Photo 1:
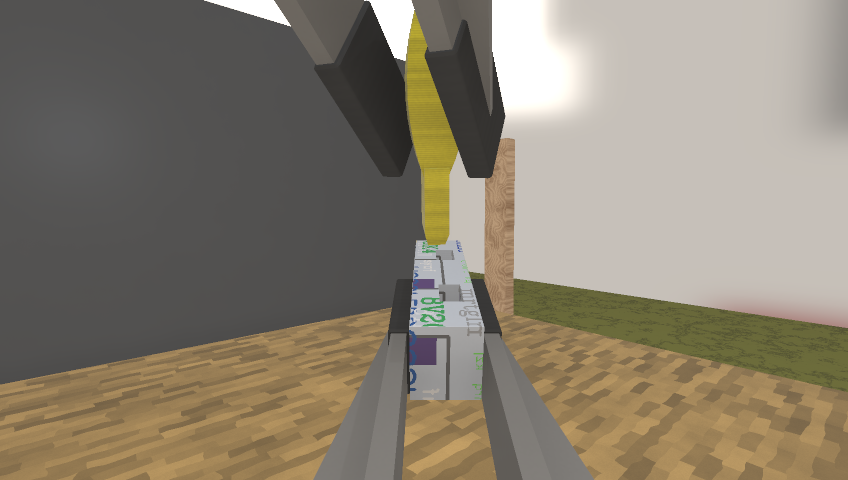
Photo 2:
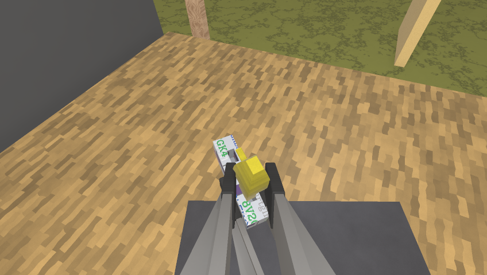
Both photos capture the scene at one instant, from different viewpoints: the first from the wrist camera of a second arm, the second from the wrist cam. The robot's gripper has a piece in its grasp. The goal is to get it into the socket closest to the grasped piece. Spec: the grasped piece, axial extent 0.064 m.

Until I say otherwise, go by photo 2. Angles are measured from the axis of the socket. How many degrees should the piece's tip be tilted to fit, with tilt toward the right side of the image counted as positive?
2°
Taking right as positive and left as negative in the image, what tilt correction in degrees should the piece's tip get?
2°
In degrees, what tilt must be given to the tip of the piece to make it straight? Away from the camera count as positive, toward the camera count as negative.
-3°
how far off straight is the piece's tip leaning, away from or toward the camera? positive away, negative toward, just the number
+3°
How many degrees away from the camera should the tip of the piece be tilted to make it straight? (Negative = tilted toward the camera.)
-3°
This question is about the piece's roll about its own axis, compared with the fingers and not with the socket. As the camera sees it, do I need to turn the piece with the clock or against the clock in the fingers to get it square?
with
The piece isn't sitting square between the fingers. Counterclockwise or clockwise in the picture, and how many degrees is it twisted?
Counterclockwise, 28°
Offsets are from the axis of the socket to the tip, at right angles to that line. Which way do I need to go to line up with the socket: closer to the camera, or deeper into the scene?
Deeper into the scene.
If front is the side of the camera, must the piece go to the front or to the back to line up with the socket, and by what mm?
To the back, 4.4 mm.
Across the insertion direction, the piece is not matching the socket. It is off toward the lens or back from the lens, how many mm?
Toward the lens, 4.4 mm.
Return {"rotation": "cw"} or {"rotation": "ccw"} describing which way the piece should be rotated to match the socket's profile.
{"rotation": "cw"}
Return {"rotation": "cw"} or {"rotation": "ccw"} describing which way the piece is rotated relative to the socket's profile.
{"rotation": "ccw"}
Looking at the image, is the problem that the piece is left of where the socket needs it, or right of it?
It's left of it.
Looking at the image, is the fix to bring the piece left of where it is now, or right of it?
The fix is to bring it right.
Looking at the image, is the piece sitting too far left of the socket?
Yes
